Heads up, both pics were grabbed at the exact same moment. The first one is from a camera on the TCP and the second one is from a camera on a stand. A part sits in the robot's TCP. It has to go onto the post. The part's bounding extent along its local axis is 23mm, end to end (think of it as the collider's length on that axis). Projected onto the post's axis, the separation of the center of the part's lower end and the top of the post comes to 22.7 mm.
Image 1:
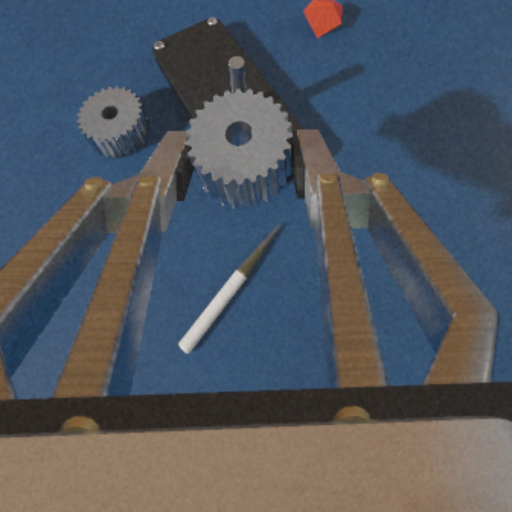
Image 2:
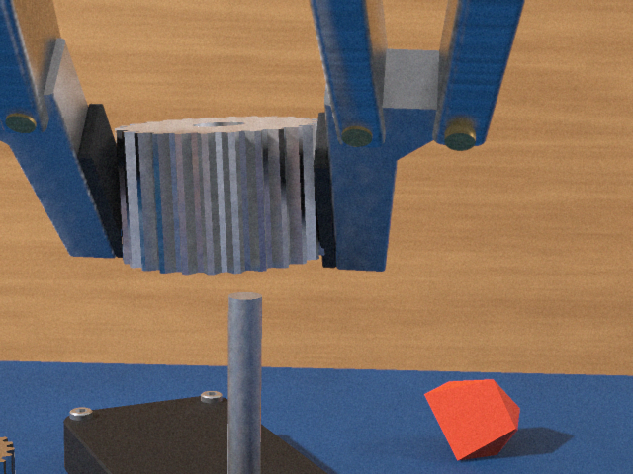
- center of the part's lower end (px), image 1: [244, 162]
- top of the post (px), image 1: [236, 62]
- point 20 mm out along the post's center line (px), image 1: [234, 37]
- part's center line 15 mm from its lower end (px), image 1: [241, 144]
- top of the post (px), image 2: [245, 295]
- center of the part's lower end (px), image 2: [225, 254]
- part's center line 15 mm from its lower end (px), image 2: [221, 171]
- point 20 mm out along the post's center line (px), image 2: [245, 211]
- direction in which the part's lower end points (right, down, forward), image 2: [0.03, 0.98, 0.17]
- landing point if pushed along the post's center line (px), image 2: [224, 376]
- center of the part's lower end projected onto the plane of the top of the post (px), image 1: [246, 184]
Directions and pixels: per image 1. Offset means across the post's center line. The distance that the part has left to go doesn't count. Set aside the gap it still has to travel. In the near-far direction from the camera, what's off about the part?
It's too near the camera.
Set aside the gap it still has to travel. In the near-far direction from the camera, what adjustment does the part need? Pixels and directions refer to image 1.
Move it farther from the camera.
